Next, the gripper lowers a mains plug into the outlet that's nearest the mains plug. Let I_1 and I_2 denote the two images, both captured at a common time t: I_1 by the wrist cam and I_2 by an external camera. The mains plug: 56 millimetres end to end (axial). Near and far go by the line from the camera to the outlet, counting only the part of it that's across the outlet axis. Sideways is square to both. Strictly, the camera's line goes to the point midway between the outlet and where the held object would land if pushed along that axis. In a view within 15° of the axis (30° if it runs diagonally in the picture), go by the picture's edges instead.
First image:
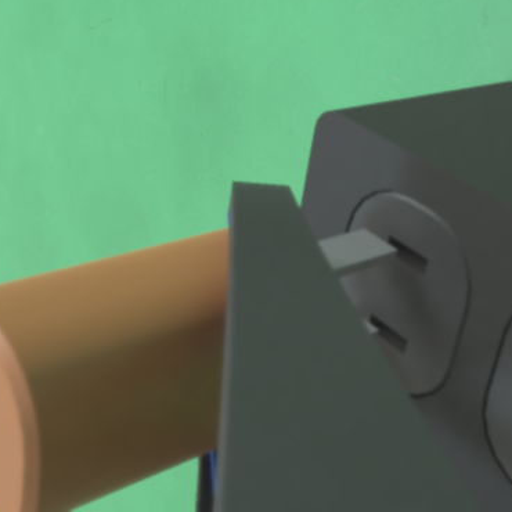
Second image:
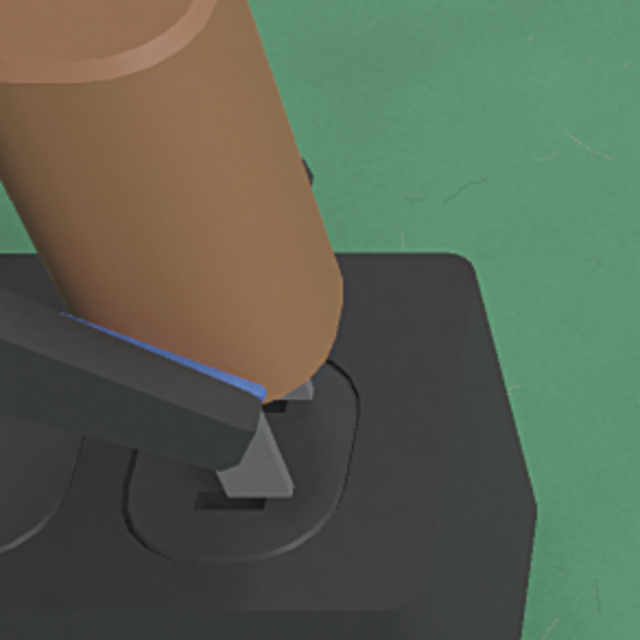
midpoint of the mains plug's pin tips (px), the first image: [372, 283]
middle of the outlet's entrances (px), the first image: [396, 295]
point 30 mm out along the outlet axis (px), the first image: [218, 357]
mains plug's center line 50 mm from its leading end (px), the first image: [34, 395]
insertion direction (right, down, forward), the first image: [0.78, -0.17, 0.61]
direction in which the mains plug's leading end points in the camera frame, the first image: [0.78, -0.17, 0.61]
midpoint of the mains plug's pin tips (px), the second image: [272, 444]
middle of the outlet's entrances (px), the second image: [241, 451]
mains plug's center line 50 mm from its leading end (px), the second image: [101, 38]
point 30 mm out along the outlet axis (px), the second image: [145, 233]
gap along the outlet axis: 0.001 m
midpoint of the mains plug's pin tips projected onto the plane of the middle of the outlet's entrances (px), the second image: [276, 452]
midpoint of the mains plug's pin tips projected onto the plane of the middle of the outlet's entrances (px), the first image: [378, 281]
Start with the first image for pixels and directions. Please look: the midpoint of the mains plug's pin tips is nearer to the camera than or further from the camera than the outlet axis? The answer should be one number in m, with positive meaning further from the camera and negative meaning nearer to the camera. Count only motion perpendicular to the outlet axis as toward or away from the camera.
0.002
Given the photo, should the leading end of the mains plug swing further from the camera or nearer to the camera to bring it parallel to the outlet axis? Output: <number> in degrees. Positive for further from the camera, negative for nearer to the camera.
0.0
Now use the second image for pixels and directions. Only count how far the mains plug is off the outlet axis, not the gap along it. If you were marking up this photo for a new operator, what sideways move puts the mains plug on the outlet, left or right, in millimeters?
Left, 3 mm
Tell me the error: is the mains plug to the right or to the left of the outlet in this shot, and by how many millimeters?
To the right, 3 millimeters
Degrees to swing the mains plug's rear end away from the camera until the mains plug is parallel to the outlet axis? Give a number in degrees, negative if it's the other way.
0.0
